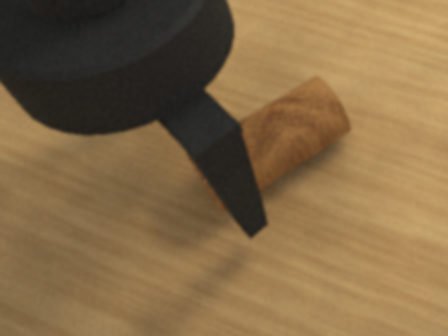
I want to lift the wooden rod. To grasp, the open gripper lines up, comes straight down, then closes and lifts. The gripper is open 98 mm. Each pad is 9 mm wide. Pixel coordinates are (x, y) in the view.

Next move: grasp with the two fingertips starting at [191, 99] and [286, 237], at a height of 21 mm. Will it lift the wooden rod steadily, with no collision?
Yes.
